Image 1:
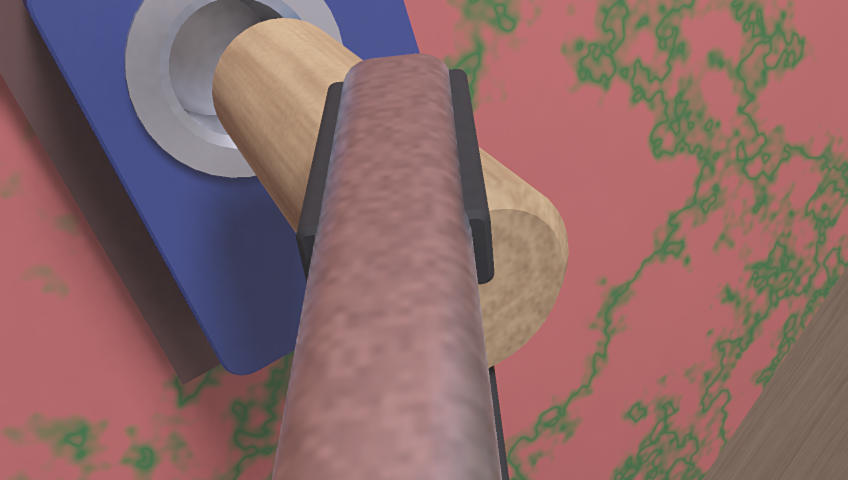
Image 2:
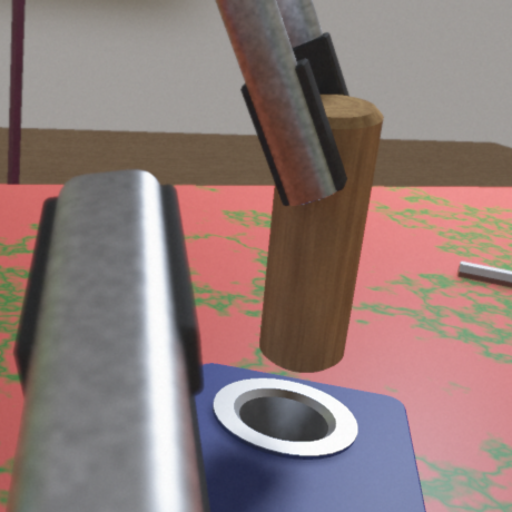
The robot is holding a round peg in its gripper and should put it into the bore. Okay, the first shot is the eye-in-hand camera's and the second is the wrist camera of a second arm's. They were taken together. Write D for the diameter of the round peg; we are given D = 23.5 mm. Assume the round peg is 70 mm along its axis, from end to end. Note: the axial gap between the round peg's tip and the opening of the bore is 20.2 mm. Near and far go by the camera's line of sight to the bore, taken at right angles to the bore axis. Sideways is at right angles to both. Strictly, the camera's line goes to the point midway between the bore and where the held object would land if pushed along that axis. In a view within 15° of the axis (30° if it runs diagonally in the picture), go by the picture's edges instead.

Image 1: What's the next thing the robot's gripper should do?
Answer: Swing the round peg's tail end 8° toward the top of the picture and 3° toward the viewer, pivoting on its leading end. Then slide it straight in.
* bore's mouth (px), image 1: [242, 70]
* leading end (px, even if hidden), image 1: [279, 85]
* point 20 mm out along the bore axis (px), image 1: [274, 86]
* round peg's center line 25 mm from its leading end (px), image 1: [330, 138]
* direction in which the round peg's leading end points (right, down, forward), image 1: [-0.44, -0.46, 0.78]
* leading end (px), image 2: [300, 353]
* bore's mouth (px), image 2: [284, 413]
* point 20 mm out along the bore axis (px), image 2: [297, 353]
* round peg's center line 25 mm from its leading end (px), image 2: [310, 274]
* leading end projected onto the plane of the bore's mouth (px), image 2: [287, 414]
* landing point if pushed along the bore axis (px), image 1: [246, 69]
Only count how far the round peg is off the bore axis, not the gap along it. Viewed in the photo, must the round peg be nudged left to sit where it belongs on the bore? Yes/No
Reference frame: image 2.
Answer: Yes
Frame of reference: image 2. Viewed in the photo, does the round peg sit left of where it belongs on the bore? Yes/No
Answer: No
